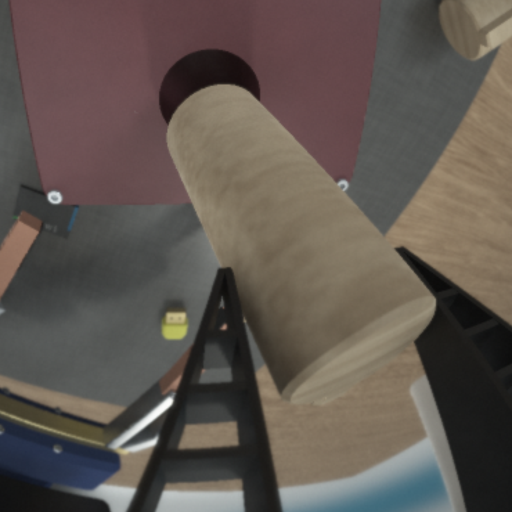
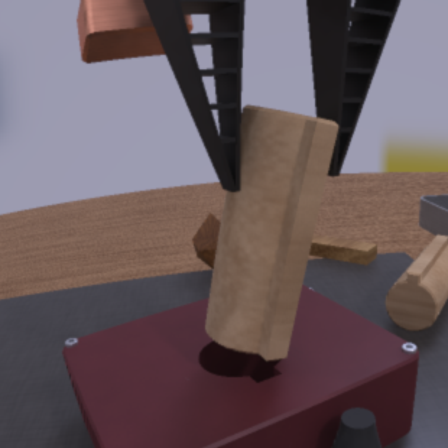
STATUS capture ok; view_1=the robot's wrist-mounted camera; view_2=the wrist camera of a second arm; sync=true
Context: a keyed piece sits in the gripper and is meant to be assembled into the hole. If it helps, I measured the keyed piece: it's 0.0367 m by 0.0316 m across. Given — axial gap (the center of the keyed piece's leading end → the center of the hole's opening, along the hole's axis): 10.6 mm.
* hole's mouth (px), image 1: [210, 98]
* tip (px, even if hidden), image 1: [215, 129]
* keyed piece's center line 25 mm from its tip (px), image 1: [247, 176]
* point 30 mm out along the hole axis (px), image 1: [222, 142]
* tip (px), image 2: [247, 334]
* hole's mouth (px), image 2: [241, 353]
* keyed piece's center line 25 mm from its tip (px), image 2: [258, 271]
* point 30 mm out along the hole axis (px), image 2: [233, 281]
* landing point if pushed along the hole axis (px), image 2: [249, 359]
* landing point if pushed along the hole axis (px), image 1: [211, 115]
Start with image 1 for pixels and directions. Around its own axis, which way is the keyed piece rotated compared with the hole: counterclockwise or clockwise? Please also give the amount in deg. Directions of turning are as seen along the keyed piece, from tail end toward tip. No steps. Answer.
0.2° clockwise
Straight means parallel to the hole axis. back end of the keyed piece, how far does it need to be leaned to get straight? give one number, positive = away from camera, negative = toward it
-7.7°
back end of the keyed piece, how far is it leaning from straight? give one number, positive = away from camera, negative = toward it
+7.7°
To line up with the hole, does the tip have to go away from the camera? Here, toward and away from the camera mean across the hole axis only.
no
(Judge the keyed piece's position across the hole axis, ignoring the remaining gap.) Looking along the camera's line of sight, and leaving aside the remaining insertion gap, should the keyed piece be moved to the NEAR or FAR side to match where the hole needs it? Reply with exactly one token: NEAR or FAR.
NEAR
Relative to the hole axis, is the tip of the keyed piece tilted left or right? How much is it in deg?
11.6° left
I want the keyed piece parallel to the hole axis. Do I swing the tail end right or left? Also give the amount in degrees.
11.6° left
